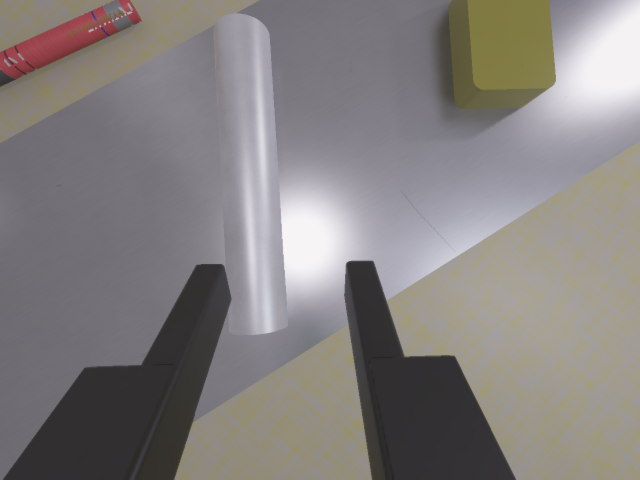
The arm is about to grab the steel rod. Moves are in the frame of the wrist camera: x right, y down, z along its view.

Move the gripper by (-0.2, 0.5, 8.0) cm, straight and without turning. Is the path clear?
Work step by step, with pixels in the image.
Path of the gripper's tip: (287, 280) to (297, 270)
Height above the table: 10.2 cm to 2.2 cm
After 6.1 cm, a finger hits the steel rod at (250, 284).
Answer: No
